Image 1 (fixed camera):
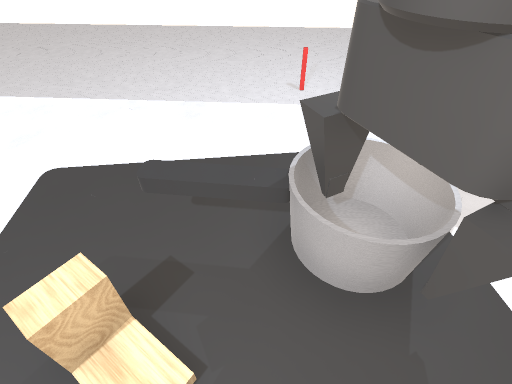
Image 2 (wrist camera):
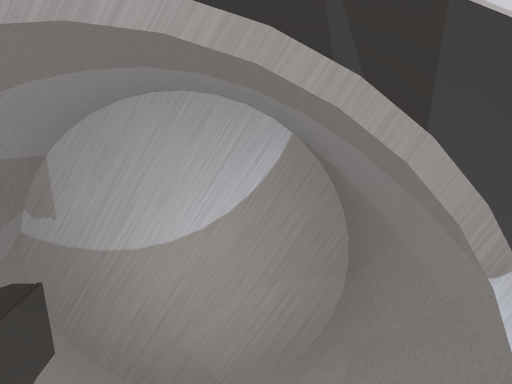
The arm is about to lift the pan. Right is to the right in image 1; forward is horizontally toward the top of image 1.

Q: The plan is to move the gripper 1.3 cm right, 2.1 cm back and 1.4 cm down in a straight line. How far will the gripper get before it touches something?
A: All the way
